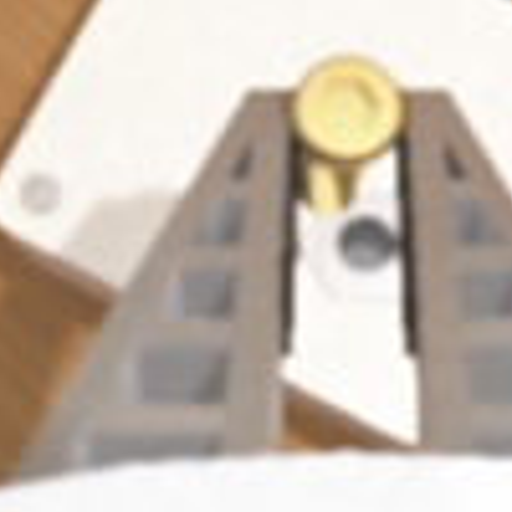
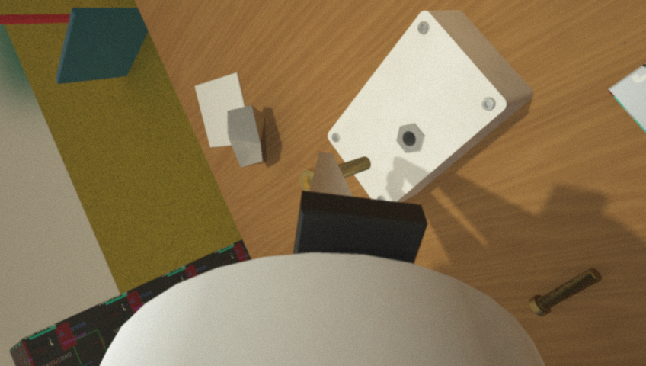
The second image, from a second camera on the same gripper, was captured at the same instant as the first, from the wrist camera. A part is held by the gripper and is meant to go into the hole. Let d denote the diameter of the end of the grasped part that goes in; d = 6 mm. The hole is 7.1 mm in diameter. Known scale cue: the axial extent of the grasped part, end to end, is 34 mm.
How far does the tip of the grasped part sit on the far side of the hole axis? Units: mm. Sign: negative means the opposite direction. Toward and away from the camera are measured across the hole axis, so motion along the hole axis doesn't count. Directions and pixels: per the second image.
4

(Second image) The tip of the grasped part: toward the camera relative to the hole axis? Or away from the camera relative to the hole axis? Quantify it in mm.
Away, 4 mm

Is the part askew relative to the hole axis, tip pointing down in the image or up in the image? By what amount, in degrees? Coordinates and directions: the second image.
Down, 1.9 degrees

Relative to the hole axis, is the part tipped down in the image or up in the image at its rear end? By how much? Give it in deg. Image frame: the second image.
Up, 1.9 degrees

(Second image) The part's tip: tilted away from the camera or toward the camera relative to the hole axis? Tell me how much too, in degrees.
Away, 1.5 degrees
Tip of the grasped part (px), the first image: (327, 188)
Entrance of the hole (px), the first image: (365, 244)
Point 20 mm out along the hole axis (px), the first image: (371, 213)
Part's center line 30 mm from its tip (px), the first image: (345, 118)
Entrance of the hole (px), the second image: (409, 138)
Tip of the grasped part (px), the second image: (365, 163)
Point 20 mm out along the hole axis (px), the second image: (382, 148)
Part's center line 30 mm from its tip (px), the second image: (315, 180)
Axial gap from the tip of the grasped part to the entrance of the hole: 29 mm
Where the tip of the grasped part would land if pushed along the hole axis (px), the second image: (405, 147)
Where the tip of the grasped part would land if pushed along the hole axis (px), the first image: (324, 238)

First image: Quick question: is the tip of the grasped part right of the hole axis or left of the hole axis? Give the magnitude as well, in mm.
Left, 5 mm

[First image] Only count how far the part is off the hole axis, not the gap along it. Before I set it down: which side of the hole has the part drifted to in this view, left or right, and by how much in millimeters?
Left, 5 millimeters
